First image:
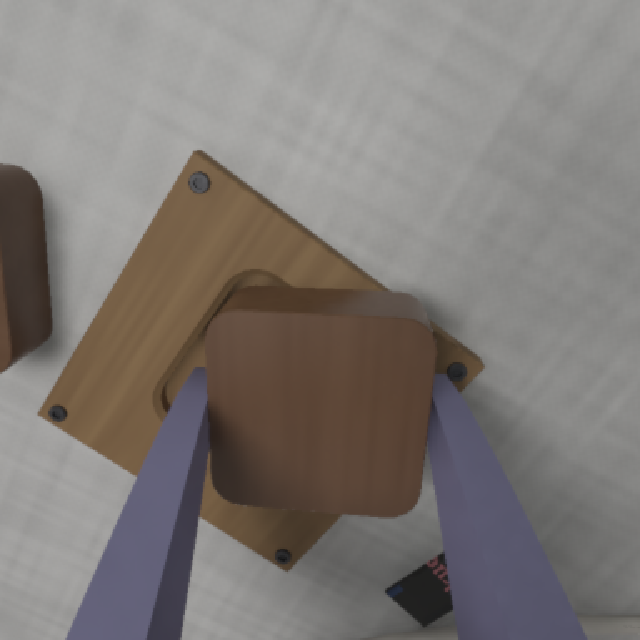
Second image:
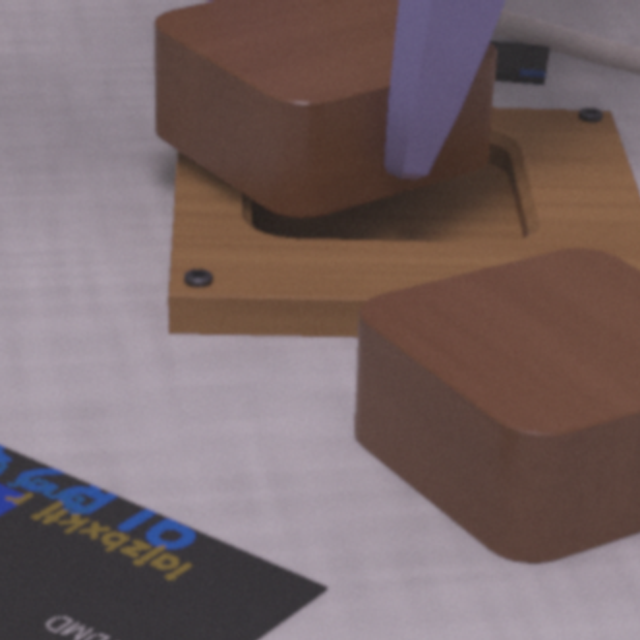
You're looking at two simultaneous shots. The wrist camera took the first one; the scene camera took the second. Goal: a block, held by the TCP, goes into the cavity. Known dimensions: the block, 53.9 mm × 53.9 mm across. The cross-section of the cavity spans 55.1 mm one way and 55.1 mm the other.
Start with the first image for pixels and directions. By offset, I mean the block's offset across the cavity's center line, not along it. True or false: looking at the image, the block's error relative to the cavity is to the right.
True
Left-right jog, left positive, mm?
13.0 mm
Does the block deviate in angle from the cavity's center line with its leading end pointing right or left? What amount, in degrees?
Right, 1.5°
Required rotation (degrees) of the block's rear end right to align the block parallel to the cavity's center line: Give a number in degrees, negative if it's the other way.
1.5
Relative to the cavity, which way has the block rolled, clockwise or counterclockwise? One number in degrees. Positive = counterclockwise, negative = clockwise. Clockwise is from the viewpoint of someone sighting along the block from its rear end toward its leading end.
34.7
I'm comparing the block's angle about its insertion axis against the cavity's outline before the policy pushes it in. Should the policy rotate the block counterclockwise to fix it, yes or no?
No.
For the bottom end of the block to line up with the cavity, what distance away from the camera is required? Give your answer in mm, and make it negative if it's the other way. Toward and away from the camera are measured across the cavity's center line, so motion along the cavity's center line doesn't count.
8.6
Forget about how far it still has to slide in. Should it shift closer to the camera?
No
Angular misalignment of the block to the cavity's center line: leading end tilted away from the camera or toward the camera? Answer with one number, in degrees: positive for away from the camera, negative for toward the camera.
0.7
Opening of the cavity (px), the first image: (273, 393)
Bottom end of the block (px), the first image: (322, 382)
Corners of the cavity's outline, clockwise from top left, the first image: (248, 263), (408, 378), (295, 503), (148, 407)
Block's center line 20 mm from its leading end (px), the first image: (317, 413)
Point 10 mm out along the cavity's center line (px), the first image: (269, 409)
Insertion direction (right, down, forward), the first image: [0.10, -0.39, 0.91]
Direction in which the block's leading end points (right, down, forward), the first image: [0.13, -0.38, 0.92]
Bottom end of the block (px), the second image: (321, 145)
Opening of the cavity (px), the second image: (386, 179)
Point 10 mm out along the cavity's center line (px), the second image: (388, 133)
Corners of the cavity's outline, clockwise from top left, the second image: (251, 124), (507, 131), (534, 240), (251, 233)
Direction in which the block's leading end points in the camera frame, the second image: [-0.06, 0.83, 0.55]
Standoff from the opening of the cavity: 3.8 mm
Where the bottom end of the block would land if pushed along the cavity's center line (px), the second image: (320, 162)
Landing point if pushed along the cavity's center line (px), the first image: (323, 376)
